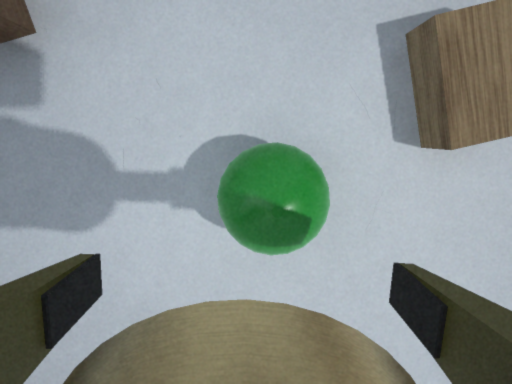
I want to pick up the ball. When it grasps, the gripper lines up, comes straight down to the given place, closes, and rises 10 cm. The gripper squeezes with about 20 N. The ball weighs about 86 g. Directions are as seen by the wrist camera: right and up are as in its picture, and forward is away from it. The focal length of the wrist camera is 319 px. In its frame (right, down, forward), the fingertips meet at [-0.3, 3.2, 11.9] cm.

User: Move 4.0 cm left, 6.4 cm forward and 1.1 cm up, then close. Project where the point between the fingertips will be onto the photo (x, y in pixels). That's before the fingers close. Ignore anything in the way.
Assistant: [181, 229]

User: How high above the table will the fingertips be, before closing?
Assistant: 3.9 cm

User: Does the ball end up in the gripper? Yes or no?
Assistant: No

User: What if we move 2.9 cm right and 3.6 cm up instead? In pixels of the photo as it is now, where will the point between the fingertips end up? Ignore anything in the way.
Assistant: [325, 181]

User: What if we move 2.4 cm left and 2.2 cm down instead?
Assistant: [183, 337]

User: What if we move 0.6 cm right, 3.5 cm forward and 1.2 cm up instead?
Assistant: [262, 233]

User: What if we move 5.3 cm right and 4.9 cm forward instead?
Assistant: [349, 253]
